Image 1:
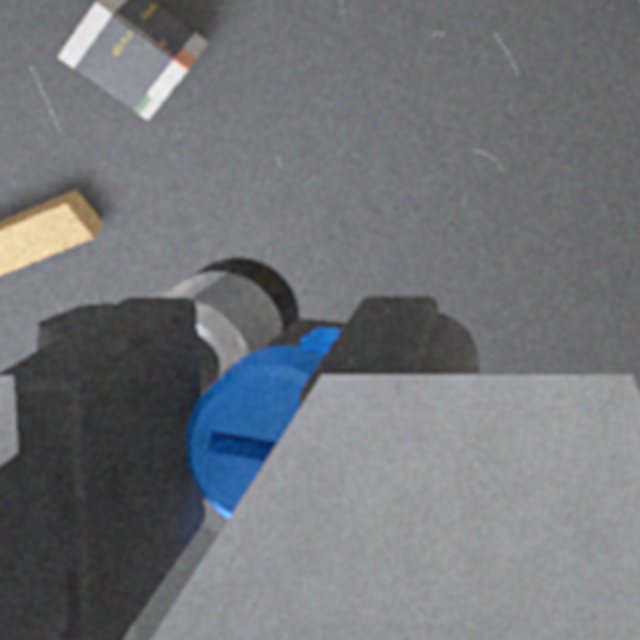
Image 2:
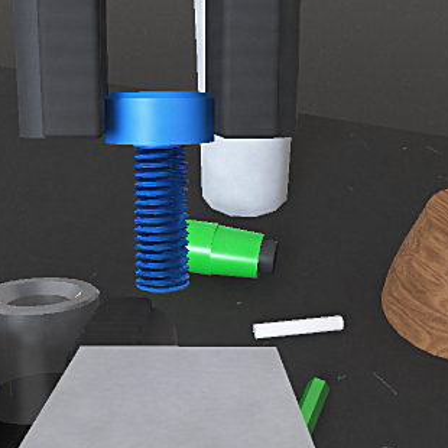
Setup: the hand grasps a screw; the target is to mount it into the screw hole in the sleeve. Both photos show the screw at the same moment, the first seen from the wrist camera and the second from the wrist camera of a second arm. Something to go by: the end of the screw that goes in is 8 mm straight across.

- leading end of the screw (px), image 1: (329, 359)
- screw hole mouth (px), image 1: (177, 372)
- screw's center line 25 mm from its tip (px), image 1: (274, 440)
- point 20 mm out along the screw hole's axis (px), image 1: (106, 435)
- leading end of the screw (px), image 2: (162, 285)
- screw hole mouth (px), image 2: (37, 292)
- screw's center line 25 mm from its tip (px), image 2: (159, 112)
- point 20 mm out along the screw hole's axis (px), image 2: (30, 151)
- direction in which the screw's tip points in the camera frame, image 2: [0.01, 0.98, 0.20]
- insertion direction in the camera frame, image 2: [0.00, 0.98, 0.19]
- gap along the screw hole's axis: 0.2 mm
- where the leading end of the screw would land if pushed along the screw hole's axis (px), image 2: (162, 286)
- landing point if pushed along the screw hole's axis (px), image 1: (329, 359)
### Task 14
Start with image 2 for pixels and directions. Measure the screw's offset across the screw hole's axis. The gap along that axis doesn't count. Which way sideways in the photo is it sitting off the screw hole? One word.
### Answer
right
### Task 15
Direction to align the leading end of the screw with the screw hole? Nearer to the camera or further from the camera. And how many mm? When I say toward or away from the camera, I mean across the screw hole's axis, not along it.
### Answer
nearer, 0.4 mm
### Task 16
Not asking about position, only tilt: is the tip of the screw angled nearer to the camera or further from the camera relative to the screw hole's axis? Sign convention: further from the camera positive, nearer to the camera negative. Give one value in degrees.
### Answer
0
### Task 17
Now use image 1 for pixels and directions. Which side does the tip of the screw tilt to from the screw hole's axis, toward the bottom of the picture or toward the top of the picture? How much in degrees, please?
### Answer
0°
